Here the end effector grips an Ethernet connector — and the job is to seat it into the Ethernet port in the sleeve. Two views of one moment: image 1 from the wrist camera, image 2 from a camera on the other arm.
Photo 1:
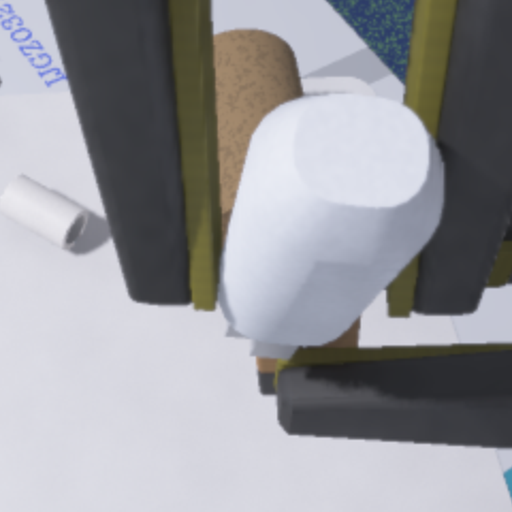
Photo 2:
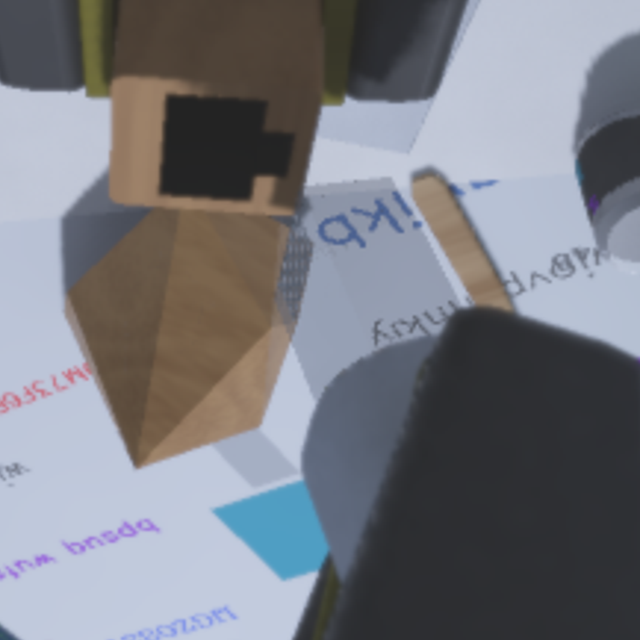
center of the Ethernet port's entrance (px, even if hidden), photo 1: (305, 271)
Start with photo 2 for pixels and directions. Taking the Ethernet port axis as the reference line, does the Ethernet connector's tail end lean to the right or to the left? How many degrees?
18° right
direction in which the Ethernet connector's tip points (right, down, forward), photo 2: [-0.22, -0.67, 0.71]
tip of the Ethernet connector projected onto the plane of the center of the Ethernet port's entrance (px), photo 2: (328, 196)
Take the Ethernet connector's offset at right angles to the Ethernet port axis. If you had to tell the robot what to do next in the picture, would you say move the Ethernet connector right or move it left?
I'd say move it left.
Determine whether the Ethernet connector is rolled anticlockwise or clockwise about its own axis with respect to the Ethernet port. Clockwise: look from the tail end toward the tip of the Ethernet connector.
clockwise
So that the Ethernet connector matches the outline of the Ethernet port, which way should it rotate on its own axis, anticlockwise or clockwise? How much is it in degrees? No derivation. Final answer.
4° anticlockwise
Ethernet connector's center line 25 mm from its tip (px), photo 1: (301, 260)
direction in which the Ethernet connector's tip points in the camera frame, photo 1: [-0.10, 0.19, 0.98]
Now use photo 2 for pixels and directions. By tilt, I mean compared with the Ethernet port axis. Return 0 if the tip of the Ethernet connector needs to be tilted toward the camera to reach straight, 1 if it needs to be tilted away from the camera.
0
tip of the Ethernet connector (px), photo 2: (329, 237)
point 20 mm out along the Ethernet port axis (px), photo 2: (198, 411)
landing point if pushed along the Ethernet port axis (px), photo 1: (272, 329)
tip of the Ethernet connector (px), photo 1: (271, 316)
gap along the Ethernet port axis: 3.6 mm
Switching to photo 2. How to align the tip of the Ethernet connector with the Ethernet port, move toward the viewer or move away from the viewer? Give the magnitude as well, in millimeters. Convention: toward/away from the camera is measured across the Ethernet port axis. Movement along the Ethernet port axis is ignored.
5.3 mm toward
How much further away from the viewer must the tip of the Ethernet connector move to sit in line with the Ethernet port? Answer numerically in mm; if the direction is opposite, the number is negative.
-5.3
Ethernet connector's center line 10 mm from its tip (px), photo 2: (379, 348)
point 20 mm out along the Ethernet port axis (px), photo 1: (304, 179)
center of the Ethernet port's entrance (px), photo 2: (210, 150)
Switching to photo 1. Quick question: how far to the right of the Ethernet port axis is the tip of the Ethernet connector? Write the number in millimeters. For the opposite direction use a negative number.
-4.6
